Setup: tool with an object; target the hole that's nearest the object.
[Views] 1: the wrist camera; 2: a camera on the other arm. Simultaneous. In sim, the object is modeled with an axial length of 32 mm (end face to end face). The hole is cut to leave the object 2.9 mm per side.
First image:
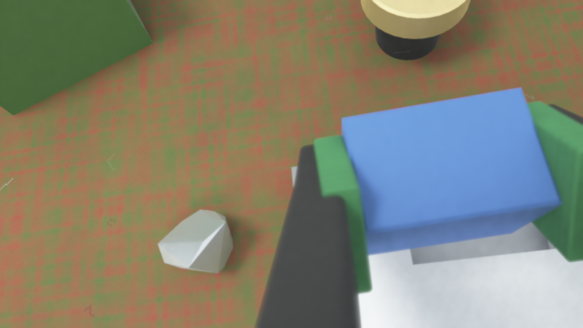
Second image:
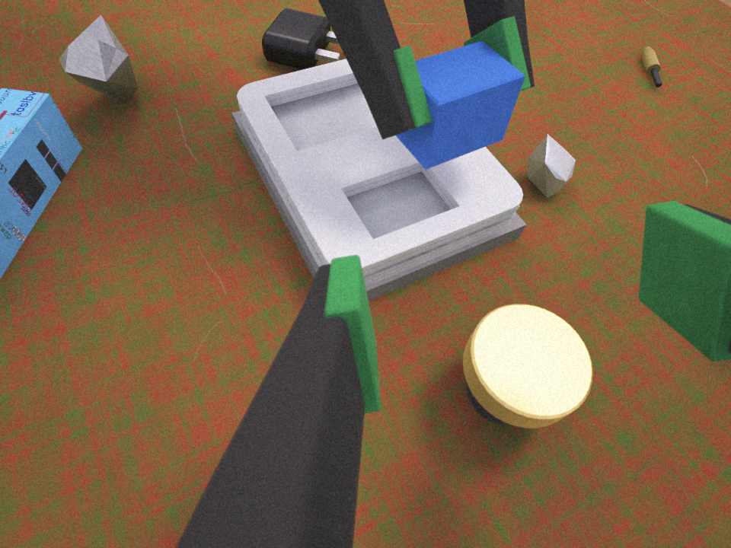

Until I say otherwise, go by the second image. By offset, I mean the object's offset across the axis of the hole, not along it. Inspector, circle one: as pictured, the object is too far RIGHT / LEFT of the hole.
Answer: Right
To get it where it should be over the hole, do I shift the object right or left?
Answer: left
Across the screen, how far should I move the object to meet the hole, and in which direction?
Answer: 15 mm to the left
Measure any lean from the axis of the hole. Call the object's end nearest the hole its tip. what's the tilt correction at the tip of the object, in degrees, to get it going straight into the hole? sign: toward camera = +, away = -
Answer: -2°
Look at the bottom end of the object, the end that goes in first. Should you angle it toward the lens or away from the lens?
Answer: away
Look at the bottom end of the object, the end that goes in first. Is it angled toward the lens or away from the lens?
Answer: toward
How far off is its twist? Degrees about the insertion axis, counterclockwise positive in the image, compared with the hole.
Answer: +2
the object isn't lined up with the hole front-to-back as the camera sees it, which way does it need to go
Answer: forward, toward the camera
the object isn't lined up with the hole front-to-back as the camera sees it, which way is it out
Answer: back, away from the camera
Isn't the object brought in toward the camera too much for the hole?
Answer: No
